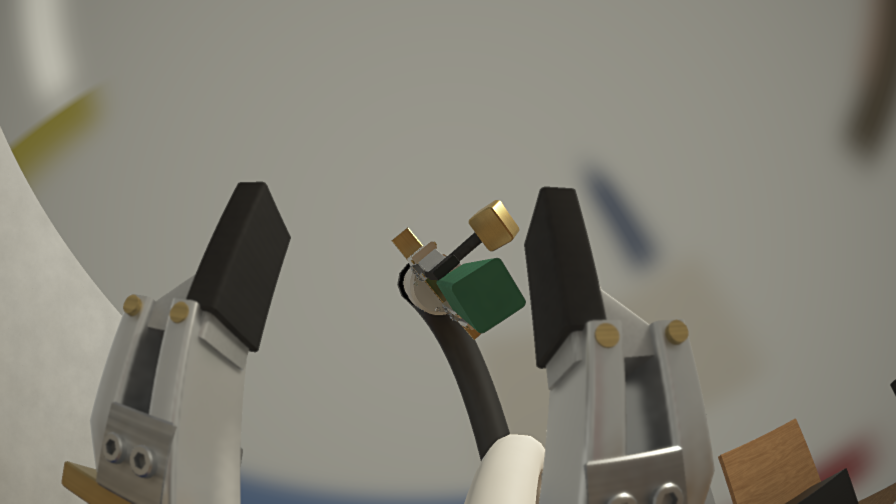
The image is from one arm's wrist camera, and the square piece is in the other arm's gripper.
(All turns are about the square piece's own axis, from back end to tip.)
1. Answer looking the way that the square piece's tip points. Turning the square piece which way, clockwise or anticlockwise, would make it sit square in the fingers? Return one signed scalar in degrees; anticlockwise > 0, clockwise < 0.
-8

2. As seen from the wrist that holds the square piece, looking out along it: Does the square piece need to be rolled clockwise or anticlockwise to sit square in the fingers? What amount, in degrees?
clockwise, 8°

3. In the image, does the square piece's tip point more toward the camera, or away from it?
toward

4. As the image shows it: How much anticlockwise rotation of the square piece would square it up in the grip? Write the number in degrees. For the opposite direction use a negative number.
8
